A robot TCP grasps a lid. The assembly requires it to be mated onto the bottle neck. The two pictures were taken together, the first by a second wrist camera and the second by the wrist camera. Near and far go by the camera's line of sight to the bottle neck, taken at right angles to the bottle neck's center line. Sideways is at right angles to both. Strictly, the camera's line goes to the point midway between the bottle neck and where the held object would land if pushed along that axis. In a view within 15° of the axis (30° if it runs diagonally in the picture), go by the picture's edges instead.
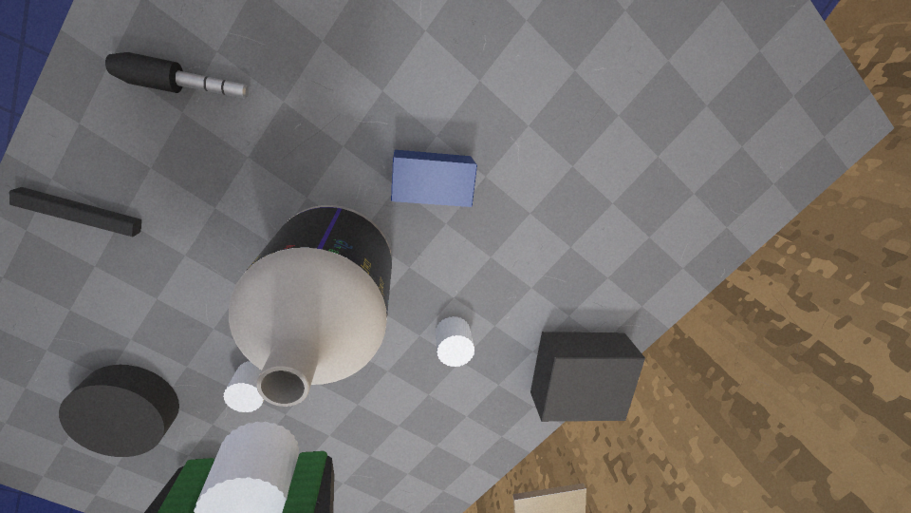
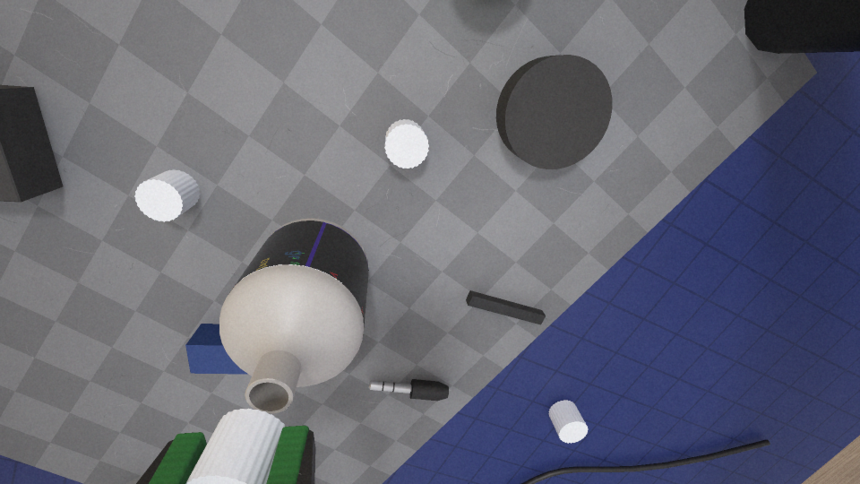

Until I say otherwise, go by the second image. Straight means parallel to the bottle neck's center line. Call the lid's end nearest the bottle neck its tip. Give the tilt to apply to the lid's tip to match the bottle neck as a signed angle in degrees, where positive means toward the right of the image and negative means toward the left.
-3.8°

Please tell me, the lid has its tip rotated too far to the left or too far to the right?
Too far to the right.

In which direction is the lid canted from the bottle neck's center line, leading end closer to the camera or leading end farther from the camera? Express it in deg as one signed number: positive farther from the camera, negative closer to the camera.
-7.5

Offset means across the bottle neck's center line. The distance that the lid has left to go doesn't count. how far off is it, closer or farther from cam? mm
closer, 6.5 mm

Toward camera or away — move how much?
6.5 mm away from the camera.
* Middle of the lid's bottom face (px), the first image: (260, 452)
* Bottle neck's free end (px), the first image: (282, 387)
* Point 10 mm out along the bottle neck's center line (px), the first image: (274, 409)
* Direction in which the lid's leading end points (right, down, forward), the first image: [-0.20, -0.31, 0.93]
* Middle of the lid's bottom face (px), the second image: (254, 431)
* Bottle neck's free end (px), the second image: (269, 397)
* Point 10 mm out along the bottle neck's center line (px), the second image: (261, 418)
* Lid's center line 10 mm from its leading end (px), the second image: (241, 461)
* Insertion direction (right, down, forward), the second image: [-0.09, -0.40, 0.91]
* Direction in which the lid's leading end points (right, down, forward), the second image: [0.02, -0.49, 0.87]
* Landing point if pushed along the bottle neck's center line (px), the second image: (271, 383)
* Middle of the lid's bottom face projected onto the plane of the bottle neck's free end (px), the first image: (279, 402)
